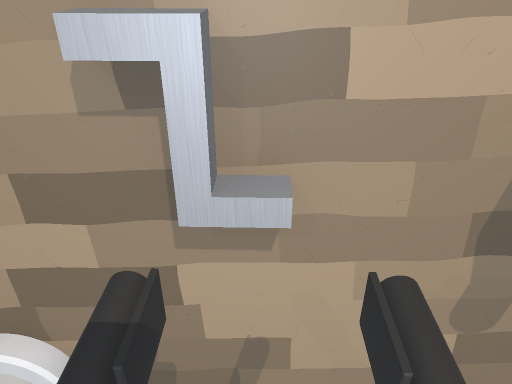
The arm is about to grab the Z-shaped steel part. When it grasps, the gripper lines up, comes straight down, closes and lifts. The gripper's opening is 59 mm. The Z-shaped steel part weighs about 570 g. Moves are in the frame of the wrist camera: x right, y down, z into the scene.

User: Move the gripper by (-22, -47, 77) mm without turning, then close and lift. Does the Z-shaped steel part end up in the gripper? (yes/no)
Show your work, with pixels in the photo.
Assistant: Open fingertips: (155, 158) and (274, 159)
Their height above the table: 10 mm
Way in: clear.
The fingers overlap it by 13 mm from their tips.
Width at the pads: 18 mm
Once gripped, the pads press on it head-on.
Weight: about 570 g
Center of mass: (192, 125), 17 mm horizontally from the middle of where it's gripped
The pads can hold that.
Answer: yes

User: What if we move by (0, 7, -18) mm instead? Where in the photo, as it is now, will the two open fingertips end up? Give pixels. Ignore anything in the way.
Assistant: (145, 341) and (383, 346)

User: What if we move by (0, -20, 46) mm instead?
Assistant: (189, 215) and (332, 217)
